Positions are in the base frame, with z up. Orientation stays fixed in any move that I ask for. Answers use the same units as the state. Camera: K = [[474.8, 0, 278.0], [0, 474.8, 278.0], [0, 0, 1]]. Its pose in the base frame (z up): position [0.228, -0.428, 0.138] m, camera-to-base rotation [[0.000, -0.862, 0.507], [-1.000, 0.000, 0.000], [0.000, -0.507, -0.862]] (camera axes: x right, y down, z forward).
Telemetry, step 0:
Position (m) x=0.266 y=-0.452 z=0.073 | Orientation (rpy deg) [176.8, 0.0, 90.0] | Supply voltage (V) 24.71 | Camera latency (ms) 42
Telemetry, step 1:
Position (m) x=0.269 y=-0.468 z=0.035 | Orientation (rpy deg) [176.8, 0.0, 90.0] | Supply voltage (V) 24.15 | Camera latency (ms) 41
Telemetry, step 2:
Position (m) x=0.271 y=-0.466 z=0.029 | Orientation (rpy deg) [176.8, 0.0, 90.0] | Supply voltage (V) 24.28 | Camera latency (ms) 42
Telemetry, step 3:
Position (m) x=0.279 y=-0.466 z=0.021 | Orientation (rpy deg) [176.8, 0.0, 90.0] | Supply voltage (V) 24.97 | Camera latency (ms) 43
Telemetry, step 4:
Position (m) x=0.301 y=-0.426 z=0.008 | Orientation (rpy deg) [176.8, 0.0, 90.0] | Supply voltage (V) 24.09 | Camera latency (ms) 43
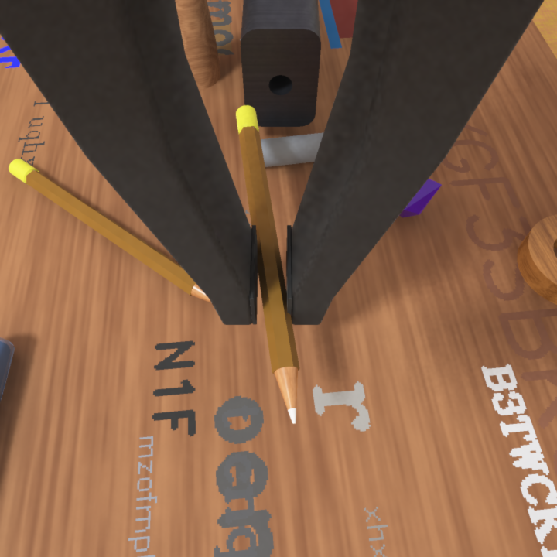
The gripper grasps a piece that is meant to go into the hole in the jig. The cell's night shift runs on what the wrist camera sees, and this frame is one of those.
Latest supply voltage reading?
24.09 V
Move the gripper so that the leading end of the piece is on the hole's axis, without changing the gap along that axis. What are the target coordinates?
x=0.301 y=-0.439 z=0.007
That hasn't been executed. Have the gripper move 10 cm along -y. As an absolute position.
x=0.301 y=-0.526 z=0.008
